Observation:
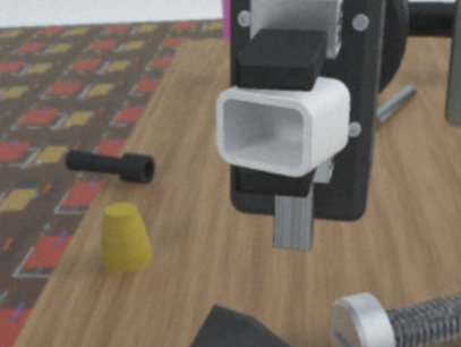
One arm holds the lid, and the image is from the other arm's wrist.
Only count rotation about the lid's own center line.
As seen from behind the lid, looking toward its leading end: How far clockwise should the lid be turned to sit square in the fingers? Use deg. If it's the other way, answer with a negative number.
-1
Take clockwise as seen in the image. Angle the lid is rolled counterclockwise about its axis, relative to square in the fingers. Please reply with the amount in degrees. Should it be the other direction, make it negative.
1
